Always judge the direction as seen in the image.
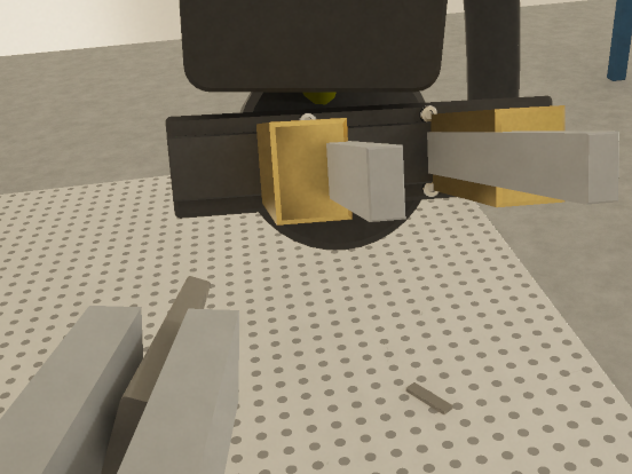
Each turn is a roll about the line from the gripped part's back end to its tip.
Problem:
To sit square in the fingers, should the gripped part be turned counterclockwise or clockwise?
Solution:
Counterclockwise
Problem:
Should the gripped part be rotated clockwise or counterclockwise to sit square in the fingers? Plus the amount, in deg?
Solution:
15.2° counterclockwise
